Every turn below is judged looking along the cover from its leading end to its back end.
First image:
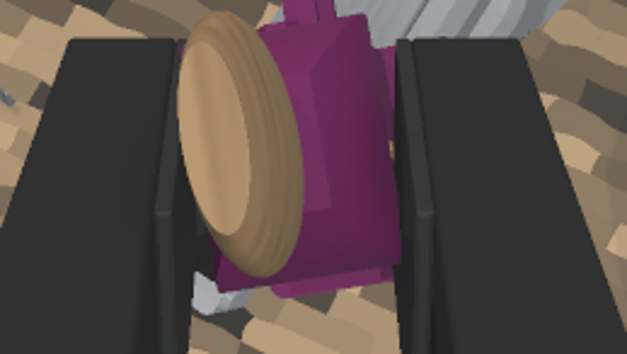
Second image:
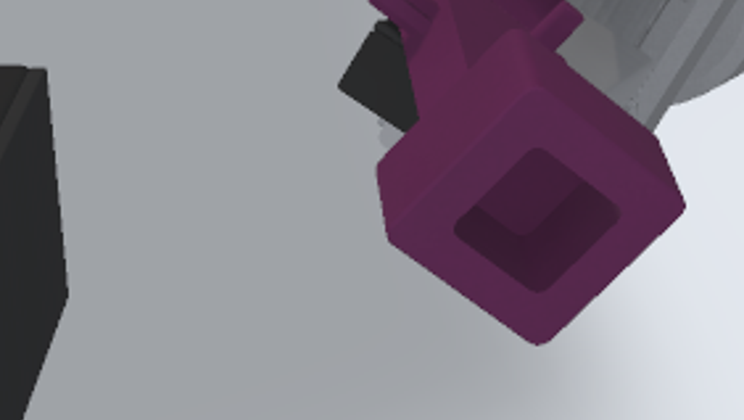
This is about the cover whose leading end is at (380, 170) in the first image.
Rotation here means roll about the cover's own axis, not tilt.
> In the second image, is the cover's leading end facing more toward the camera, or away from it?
toward
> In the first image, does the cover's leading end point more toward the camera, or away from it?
away
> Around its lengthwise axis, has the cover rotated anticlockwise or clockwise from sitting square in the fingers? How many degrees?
9° clockwise
